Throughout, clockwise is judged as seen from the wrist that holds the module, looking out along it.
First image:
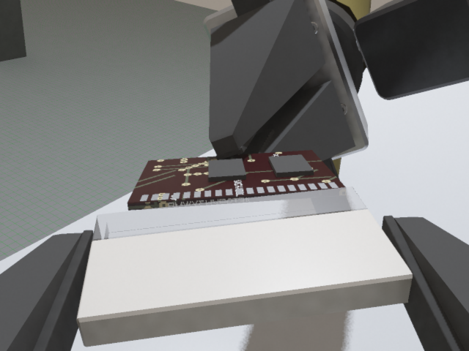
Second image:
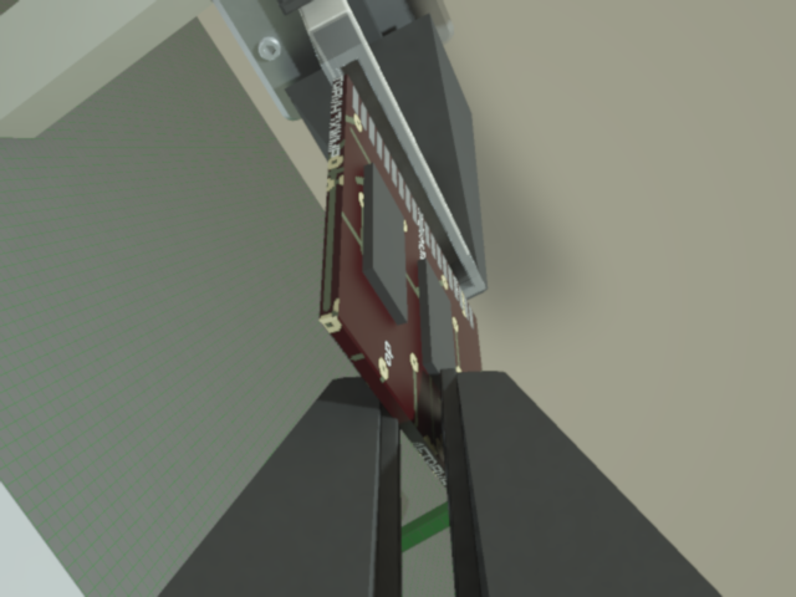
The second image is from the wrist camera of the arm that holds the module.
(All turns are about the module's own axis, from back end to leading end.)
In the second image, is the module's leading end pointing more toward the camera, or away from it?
Away

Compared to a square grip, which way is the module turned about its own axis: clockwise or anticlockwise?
Anticlockwise

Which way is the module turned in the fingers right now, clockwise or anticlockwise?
Anticlockwise
